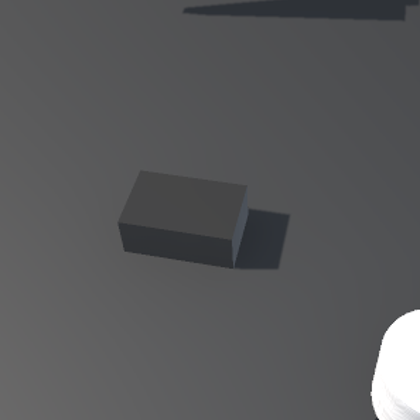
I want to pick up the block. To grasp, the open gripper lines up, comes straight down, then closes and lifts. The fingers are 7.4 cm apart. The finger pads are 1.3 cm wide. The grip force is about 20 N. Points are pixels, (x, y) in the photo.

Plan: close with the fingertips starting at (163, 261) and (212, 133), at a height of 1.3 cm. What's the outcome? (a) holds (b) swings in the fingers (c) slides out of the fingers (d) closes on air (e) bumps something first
a
